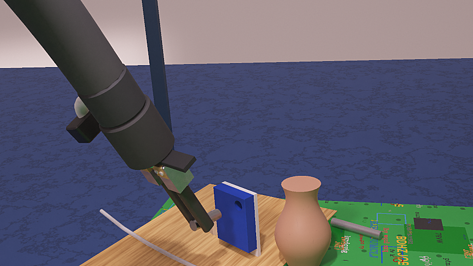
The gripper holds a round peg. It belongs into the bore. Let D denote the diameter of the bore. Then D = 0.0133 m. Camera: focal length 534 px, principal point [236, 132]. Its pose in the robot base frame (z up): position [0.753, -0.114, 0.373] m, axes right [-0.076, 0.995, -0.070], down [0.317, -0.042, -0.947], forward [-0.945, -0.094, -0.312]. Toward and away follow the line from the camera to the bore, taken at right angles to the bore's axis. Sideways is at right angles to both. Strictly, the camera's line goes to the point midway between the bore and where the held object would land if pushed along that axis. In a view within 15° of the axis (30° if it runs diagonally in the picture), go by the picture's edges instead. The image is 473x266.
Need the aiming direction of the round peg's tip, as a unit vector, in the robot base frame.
[-0.78, 0.63, -0.03]

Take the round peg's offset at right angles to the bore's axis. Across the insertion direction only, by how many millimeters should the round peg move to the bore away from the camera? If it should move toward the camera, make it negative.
-3.7 mm

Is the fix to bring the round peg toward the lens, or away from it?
Toward the lens, 3.7 mm.

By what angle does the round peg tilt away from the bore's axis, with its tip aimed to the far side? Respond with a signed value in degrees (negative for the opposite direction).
4.1

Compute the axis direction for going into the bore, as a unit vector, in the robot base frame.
[-0.73, 0.68, 0.00]
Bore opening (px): [238, 205]
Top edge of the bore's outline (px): [235, 200]
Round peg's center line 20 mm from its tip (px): [205, 219]
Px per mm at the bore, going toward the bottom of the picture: 0.8
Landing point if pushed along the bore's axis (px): [236, 205]
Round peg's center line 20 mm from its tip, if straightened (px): [204, 219]
